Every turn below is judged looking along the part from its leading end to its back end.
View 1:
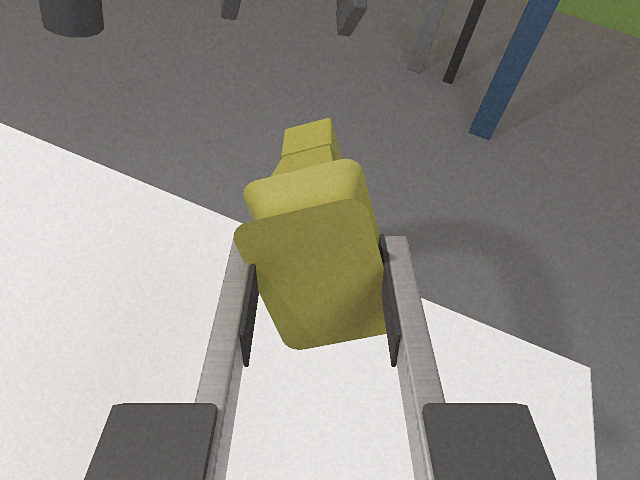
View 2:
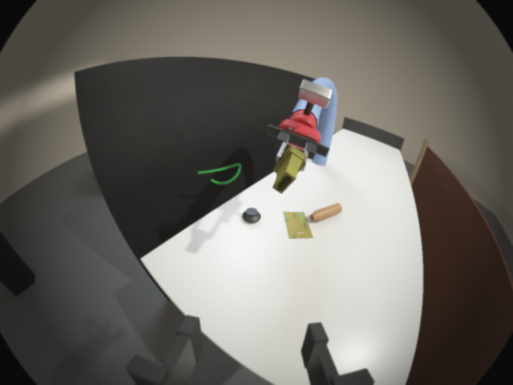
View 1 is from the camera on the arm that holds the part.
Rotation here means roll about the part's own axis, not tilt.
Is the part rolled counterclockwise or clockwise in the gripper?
clockwise
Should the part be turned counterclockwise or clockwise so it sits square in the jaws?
counterclockwise
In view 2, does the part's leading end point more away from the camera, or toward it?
toward
